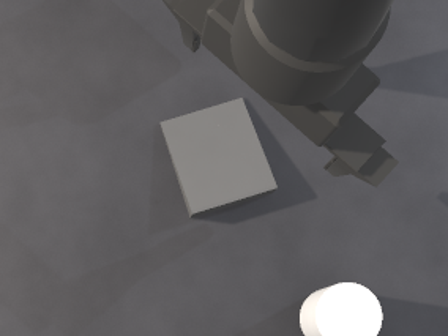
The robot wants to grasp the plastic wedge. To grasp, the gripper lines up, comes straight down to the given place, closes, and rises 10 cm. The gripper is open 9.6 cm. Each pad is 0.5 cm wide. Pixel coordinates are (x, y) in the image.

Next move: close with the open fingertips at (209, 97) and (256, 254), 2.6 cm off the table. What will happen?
The fingers miss it, and close on air.
